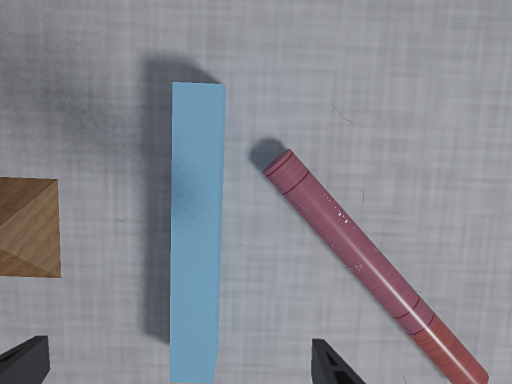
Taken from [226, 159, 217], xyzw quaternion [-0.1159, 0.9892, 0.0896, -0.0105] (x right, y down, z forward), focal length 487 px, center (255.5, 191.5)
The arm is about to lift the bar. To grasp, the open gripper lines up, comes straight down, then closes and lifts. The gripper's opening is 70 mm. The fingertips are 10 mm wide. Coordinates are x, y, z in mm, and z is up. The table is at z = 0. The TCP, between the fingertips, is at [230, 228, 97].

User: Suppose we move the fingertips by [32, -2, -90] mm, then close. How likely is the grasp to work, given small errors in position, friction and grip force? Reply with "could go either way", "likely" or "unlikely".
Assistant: could go either way

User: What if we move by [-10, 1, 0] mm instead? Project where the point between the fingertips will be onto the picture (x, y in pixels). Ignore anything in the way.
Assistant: [215, 363]

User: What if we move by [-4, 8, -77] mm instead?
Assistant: [212, 280]

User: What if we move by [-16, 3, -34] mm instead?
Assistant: [239, 320]
